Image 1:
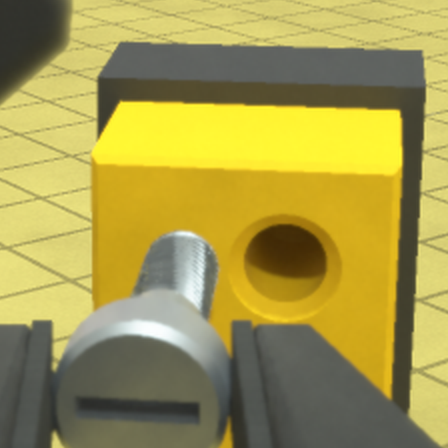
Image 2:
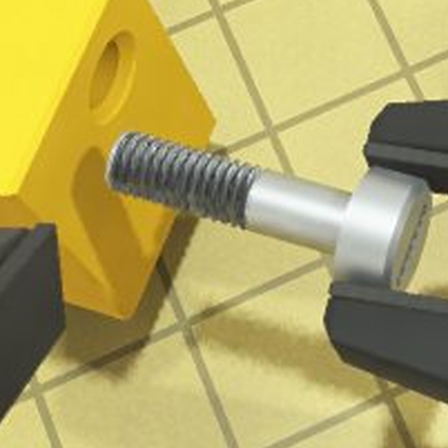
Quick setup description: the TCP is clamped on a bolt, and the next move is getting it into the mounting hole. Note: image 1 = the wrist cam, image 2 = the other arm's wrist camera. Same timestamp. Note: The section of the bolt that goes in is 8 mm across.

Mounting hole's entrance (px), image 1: (284, 268)
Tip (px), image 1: (182, 266)
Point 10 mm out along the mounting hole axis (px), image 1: (279, 302)
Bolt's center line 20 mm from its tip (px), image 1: (160, 335)
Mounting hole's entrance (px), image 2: (113, 77)
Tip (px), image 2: (120, 160)
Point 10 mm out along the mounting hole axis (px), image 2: (187, 100)
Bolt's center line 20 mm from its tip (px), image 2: (274, 204)
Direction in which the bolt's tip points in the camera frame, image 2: [-0.95, -0.26, 0.15]
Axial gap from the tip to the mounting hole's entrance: 6 mm
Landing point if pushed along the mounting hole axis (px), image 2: (74, 145)
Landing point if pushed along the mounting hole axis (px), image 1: (188, 246)
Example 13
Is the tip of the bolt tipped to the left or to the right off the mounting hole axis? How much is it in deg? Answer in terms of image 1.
0°
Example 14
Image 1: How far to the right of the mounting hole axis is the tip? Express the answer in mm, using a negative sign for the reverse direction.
-10
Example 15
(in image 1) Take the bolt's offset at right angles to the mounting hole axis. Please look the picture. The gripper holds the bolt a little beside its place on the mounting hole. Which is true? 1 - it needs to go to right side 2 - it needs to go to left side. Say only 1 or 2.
1
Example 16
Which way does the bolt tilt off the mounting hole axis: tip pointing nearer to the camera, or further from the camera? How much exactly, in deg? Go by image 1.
1° further
